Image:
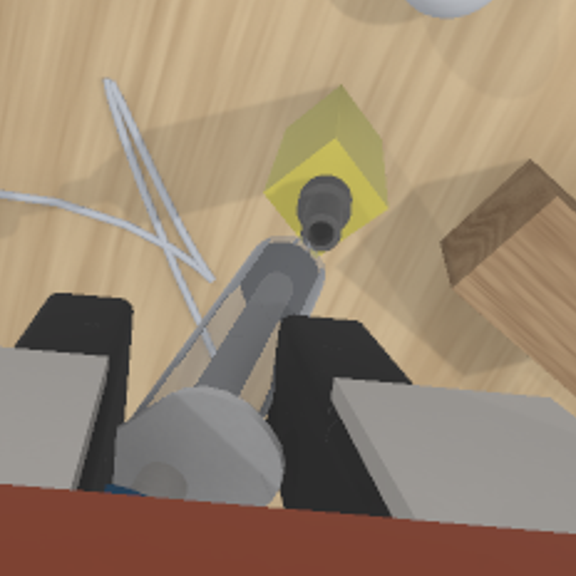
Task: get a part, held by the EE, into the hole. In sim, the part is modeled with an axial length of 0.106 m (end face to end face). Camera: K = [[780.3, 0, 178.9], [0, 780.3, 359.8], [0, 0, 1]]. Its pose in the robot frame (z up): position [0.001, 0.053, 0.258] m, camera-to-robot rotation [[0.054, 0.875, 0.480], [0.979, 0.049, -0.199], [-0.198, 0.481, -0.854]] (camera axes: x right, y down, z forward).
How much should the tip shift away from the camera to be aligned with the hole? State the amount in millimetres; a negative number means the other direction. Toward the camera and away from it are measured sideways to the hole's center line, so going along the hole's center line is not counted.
-3
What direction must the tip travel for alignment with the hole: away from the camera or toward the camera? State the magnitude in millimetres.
3 mm toward
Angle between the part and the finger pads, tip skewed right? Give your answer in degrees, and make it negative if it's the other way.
17
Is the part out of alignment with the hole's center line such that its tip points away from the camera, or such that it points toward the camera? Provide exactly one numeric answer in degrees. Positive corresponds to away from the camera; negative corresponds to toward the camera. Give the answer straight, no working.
1
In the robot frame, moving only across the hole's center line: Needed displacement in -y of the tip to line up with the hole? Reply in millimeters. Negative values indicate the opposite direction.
-4
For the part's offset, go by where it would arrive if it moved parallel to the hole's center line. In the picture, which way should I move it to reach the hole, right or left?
right
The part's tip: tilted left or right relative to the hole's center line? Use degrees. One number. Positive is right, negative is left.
7
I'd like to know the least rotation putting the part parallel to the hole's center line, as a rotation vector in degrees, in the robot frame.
[-7, 2, 0]
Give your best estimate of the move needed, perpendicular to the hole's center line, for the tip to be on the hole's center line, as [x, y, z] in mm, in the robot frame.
[-2.3, 3.9, 0.0]
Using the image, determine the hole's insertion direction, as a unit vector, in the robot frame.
[0.00, 0.00, -1.00]
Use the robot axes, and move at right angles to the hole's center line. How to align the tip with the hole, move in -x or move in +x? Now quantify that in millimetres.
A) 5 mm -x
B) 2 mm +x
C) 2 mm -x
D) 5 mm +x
C
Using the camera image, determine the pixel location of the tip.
(302, 244)
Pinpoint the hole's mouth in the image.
(320, 233)
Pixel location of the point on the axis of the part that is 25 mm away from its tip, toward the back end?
(278, 285)
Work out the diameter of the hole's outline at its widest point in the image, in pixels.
27
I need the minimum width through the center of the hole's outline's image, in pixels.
25
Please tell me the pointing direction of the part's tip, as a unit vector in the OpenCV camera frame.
[0.32, -0.45, 0.84]
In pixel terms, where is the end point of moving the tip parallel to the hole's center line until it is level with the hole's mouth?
(302, 243)
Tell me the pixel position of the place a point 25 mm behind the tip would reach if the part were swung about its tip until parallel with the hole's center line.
(294, 290)
